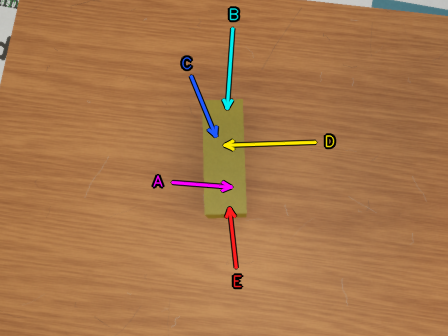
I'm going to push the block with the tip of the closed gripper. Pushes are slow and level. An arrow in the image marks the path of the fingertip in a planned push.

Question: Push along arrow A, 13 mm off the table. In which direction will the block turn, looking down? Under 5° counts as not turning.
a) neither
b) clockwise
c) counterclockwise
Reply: c
